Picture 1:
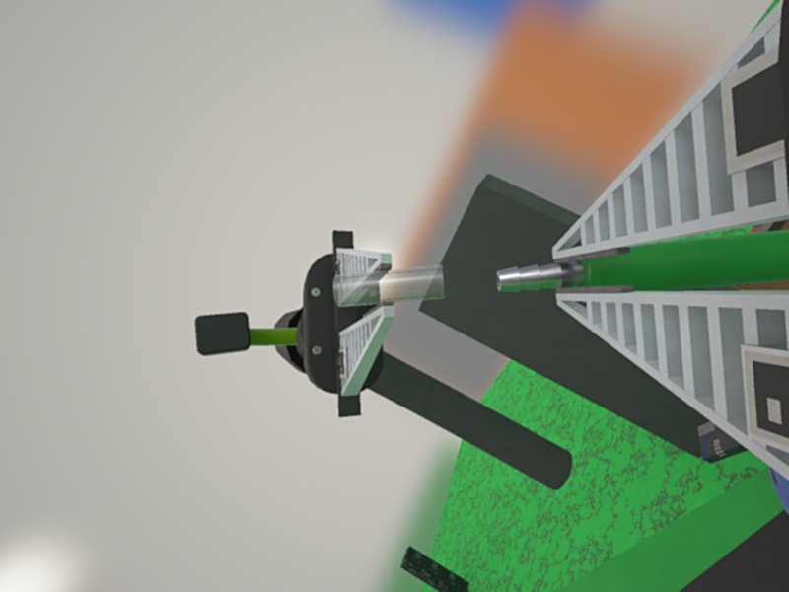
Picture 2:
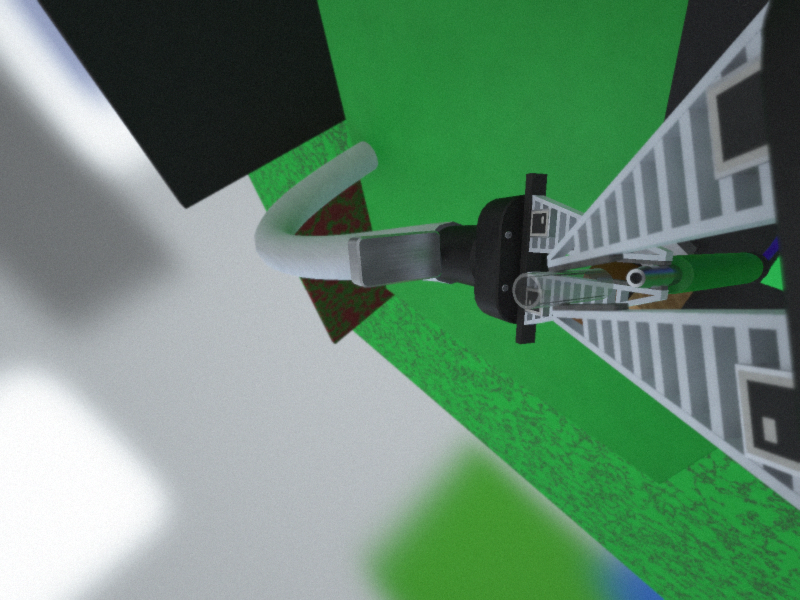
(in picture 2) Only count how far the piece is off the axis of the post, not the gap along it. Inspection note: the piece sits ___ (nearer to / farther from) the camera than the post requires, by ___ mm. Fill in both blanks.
Farther from, 3.5 mm

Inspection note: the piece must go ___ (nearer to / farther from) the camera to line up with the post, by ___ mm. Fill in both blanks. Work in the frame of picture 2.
Nearer to, 3.5 mm

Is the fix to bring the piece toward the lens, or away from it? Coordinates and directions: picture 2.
Toward the lens, 3.5 mm.

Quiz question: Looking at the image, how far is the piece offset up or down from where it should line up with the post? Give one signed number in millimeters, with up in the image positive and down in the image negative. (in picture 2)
-0.9 mm
